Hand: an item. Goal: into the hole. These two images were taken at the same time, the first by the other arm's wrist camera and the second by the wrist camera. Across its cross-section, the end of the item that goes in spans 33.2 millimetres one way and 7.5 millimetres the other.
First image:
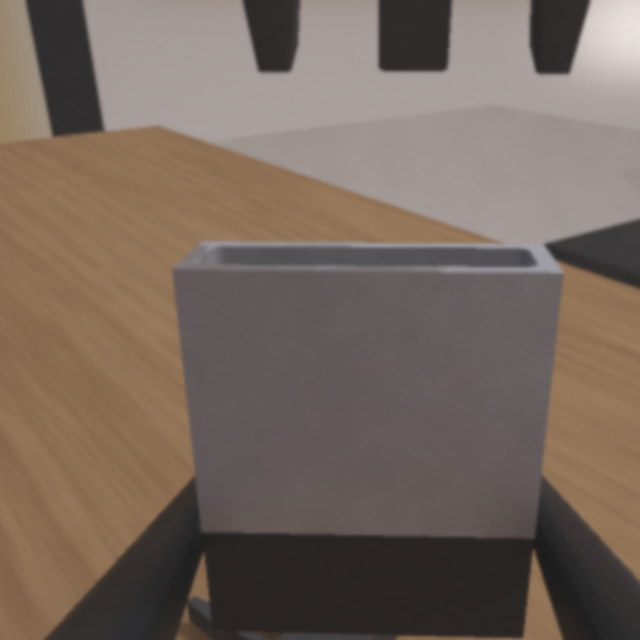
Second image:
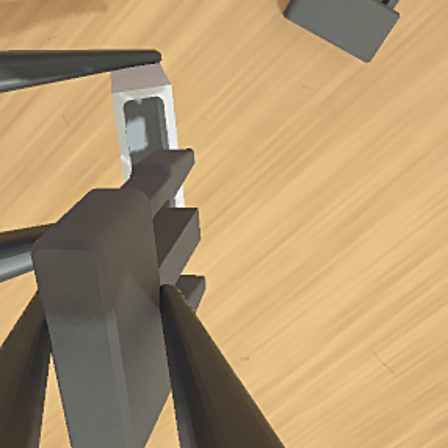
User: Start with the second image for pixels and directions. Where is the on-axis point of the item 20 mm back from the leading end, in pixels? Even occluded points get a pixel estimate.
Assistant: [150, 268]
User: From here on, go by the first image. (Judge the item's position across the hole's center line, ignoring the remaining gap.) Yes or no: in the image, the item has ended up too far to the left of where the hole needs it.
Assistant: No
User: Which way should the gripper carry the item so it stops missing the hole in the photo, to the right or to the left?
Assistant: It should carry it to the left.
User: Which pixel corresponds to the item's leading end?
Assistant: [413, 57]
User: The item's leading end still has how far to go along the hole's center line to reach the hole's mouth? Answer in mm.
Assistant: 18.6 mm
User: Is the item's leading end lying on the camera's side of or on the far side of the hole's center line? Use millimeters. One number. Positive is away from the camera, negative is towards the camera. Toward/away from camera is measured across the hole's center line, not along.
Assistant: 4.0
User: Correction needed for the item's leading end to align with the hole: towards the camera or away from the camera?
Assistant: towards
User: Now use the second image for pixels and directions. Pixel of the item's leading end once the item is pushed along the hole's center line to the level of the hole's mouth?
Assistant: [172, 191]
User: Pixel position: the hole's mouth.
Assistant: [152, 176]
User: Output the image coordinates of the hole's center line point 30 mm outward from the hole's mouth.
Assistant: [163, 226]
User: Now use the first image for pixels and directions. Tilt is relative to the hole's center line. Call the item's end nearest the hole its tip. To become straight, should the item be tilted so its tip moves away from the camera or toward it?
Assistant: It should be tilted so its tip moves toward the camera.
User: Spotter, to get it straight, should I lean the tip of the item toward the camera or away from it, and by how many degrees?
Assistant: Toward the camera, 21°
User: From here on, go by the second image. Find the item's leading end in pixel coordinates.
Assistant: [181, 222]
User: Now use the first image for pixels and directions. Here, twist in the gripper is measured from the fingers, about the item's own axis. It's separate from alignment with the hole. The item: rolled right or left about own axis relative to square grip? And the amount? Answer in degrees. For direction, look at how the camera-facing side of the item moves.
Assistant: 8° right
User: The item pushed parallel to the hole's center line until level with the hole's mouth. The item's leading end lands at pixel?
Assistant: [409, 247]
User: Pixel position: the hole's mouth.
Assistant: [368, 256]
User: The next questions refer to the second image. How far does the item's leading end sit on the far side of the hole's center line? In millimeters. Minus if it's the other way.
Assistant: 4.7
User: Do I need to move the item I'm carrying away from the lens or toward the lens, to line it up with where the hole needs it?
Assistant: I need to move it toward the lens.
